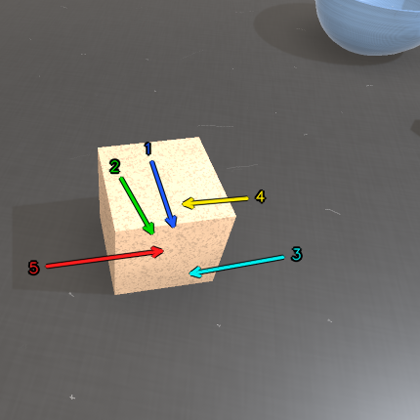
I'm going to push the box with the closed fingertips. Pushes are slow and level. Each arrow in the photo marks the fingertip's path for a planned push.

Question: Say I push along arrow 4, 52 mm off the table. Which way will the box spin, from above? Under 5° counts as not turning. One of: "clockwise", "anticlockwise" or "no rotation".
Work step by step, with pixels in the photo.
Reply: The push goes from [247, 198] to [184, 203].
In the photo, it goes mostly left.
The center of mass is at [156, 216]. Projected to the push's height, it's at [159, 194].
The push's line passes below the center of mass.
Pushing left, below the center of mass, turns it clockwise.
Answer: clockwise
